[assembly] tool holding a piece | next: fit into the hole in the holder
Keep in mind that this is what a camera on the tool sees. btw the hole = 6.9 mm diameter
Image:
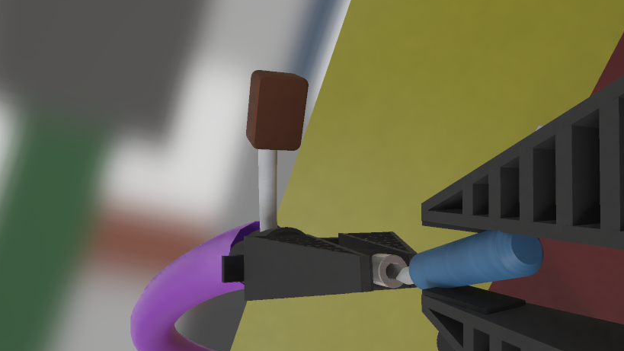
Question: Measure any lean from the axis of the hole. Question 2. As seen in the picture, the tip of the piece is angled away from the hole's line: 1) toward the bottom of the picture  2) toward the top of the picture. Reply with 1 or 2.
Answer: 1
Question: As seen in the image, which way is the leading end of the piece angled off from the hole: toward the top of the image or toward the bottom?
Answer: bottom
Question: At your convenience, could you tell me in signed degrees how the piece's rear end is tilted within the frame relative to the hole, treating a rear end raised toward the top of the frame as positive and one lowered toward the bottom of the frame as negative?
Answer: +10°
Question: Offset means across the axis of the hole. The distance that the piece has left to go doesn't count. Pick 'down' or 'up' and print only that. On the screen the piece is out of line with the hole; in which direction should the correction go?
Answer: up
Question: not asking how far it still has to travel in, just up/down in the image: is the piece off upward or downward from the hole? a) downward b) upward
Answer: a
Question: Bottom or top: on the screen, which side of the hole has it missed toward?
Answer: bottom
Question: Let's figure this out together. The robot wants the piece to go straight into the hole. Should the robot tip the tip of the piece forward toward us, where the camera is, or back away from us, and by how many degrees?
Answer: Forward toward us, 3 degrees.
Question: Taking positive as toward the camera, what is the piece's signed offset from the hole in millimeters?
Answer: +11.3 mm
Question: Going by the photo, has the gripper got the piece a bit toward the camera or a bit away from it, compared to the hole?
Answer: A bit toward the camera, 11.3 mm.
